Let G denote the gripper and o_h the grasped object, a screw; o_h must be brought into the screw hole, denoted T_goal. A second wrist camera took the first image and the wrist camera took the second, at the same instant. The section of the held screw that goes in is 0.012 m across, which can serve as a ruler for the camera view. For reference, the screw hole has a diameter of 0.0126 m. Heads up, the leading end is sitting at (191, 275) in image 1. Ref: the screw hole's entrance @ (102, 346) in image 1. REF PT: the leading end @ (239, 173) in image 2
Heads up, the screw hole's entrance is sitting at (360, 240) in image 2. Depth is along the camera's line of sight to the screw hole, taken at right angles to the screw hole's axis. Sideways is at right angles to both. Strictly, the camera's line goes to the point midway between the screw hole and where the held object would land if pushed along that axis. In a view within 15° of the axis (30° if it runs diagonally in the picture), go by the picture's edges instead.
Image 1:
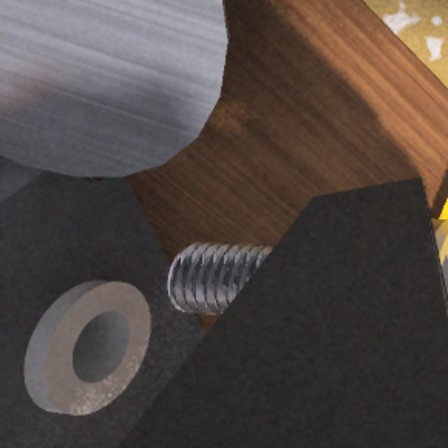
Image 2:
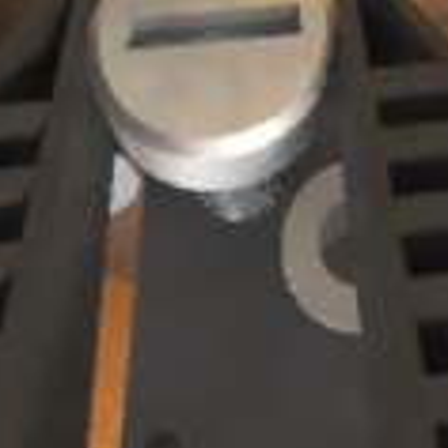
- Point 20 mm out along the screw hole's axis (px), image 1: (196, 356)
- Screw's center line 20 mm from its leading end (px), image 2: (230, 121)
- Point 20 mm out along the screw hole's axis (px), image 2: (367, 203)
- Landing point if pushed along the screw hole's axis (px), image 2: (247, 218)
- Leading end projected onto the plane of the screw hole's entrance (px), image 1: (78, 266)

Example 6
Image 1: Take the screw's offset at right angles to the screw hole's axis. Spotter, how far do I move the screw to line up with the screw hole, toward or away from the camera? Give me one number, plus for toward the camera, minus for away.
-10.9 mm

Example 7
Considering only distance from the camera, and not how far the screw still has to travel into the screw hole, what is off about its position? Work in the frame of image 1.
It is too close to the camera

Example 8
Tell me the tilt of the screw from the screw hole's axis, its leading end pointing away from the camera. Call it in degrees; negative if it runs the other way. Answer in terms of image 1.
0

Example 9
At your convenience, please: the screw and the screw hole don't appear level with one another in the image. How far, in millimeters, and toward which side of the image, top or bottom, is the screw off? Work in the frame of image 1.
Toward the top, 12.9 mm

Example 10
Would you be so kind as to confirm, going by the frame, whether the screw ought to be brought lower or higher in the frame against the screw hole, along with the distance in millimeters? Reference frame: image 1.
Lower, 12.9 mm

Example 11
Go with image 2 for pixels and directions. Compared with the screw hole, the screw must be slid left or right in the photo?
Right
